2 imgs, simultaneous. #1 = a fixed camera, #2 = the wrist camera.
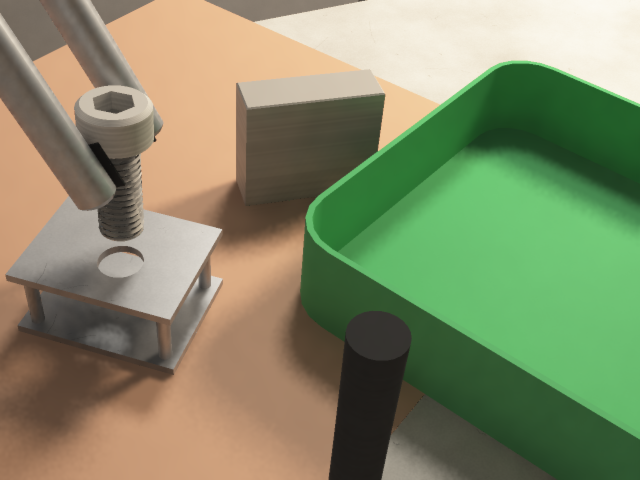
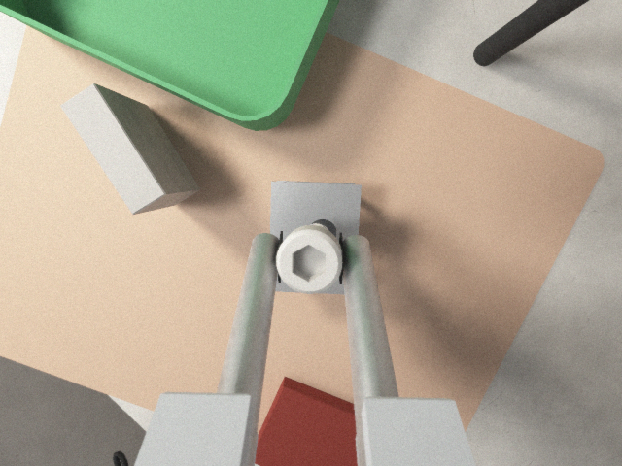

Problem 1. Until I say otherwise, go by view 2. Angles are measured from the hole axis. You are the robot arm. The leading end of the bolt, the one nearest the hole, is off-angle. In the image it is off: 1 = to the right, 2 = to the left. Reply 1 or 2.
1

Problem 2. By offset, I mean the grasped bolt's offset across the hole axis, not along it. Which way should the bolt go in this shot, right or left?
It should go right.

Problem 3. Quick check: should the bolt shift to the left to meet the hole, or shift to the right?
It should shift to the right.
